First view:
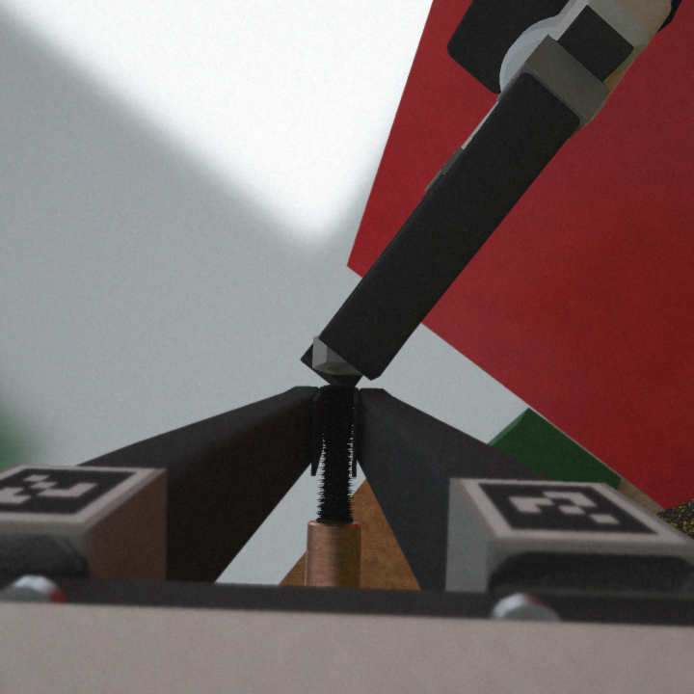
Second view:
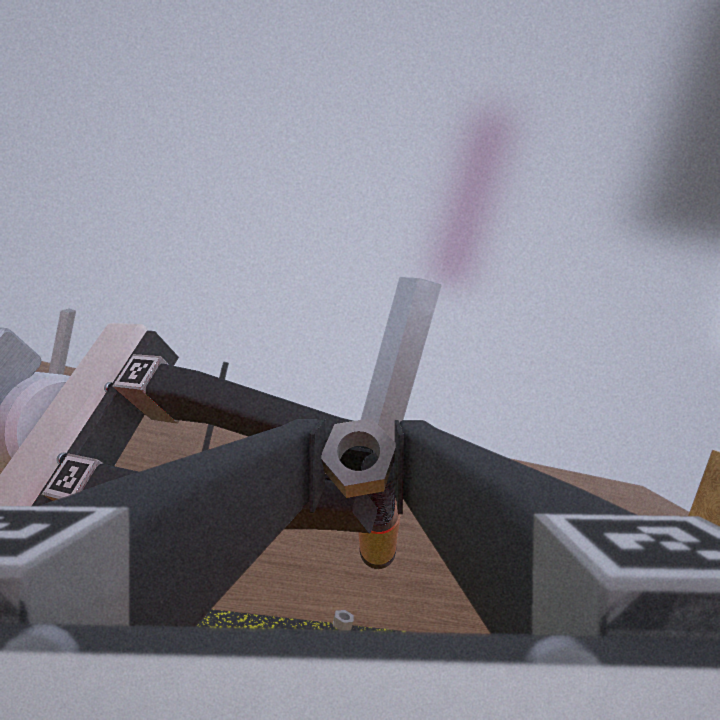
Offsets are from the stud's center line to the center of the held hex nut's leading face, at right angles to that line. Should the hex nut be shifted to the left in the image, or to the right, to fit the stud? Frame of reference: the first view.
It should be shifted to the left.
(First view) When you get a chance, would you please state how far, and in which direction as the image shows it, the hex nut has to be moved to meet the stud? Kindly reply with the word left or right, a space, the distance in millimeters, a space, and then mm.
left 2.1 mm
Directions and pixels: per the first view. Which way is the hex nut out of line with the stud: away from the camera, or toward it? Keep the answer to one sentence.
It is out of line toward the camera.
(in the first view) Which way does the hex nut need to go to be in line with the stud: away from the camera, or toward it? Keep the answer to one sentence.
It needs to go away from the camera.
